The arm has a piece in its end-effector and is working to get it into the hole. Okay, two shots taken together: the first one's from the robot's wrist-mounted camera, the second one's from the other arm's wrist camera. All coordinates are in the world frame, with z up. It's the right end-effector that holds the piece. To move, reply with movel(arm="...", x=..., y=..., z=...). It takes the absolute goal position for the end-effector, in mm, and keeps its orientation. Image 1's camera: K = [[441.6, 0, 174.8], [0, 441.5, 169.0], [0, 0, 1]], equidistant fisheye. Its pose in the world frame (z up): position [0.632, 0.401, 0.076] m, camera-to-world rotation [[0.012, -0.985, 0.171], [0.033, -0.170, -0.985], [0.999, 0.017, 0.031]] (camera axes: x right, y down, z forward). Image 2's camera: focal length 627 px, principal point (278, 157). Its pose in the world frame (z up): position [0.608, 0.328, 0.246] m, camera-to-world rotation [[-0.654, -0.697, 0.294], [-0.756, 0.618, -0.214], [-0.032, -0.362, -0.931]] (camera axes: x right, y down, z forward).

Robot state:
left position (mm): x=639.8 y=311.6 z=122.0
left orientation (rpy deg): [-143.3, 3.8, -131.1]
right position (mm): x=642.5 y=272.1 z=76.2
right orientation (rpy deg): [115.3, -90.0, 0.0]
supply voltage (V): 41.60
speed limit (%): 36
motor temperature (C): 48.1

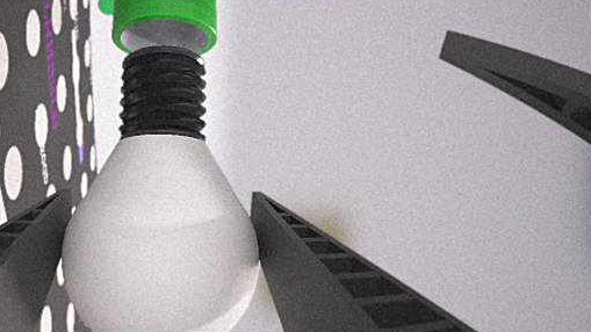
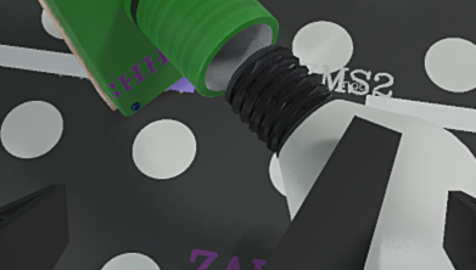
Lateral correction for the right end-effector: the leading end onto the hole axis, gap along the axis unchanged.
movel(arm="right", x=642.5, y=272.1, z=76.2)
